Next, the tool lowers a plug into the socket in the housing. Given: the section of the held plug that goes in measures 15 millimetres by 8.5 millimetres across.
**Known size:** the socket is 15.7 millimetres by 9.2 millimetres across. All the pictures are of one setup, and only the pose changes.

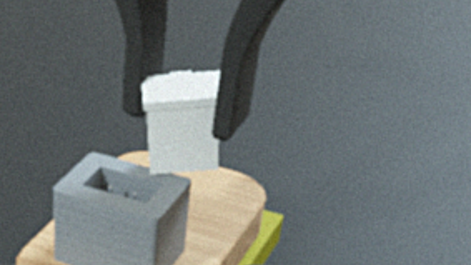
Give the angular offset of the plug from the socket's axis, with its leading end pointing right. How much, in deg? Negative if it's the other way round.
+5

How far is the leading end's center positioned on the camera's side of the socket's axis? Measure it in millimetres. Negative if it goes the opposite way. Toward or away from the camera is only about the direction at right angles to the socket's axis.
-9.1
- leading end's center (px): (182, 160)
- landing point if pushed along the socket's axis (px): (182, 166)

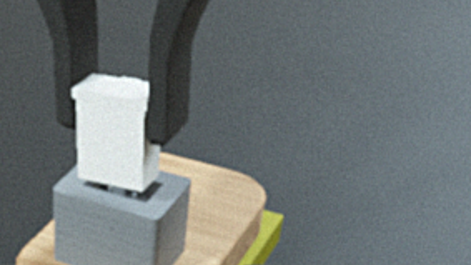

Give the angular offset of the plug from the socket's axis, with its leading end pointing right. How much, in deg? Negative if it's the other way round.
+2

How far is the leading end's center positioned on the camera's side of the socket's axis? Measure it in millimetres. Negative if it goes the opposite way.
+5.0
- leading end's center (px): (118, 177)
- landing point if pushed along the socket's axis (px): (117, 196)

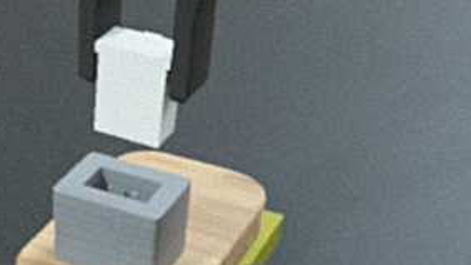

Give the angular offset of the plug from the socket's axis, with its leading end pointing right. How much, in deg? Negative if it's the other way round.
-2

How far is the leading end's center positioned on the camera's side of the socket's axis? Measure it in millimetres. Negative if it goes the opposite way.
-4.7
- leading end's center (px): (134, 131)
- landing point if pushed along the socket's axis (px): (131, 173)

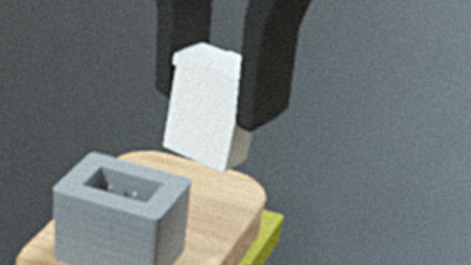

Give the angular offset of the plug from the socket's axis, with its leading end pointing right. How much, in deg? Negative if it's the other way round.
-5

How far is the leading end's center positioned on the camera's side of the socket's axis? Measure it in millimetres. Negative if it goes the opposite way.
+5.3
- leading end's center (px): (204, 153)
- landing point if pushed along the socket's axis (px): (199, 201)

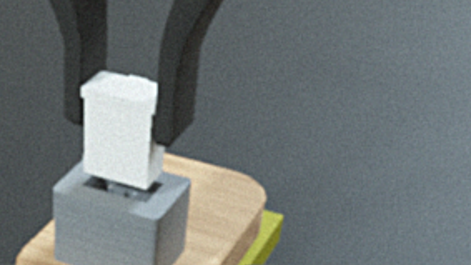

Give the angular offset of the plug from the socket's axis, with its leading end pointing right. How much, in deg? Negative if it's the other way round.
0

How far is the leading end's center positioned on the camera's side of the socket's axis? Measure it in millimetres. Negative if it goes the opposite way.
0.0
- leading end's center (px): (123, 172)
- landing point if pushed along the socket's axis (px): (122, 184)

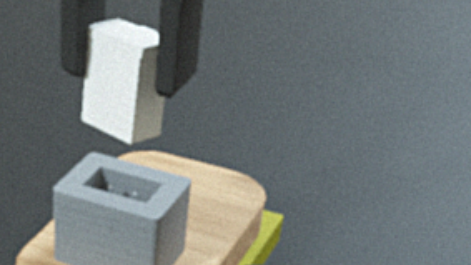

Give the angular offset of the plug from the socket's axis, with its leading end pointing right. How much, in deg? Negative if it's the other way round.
-3

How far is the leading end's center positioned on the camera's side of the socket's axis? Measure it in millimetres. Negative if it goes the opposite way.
+1.8
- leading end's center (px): (120, 128)
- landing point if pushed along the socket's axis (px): (118, 188)
